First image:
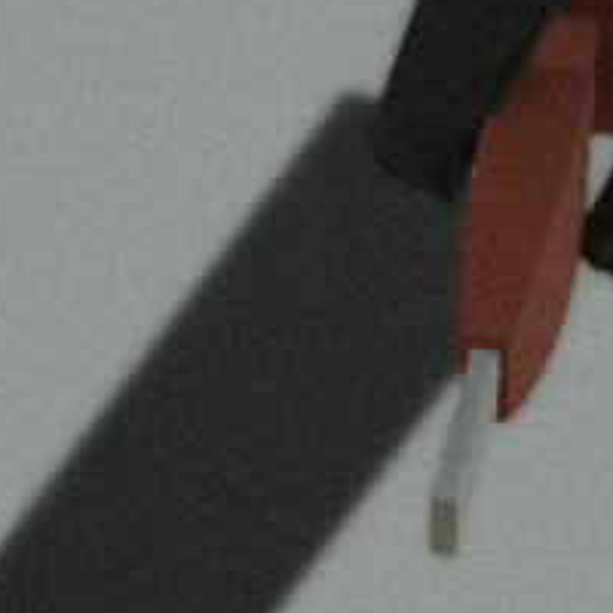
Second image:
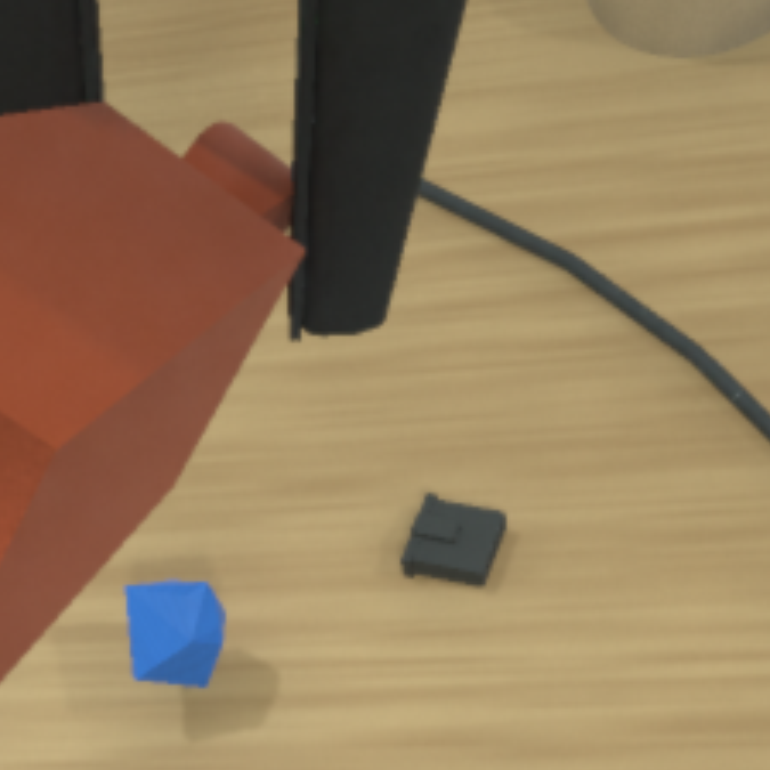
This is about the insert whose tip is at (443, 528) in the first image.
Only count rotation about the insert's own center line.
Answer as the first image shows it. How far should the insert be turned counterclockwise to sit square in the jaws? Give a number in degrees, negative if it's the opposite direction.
-31.6

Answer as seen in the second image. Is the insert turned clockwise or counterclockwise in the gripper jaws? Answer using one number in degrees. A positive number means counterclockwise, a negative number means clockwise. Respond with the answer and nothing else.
-31.6

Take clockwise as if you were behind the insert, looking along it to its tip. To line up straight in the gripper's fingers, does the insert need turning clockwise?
No

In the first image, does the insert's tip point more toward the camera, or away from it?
Toward

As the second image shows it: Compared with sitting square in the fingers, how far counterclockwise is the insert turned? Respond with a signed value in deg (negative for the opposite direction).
-31.6
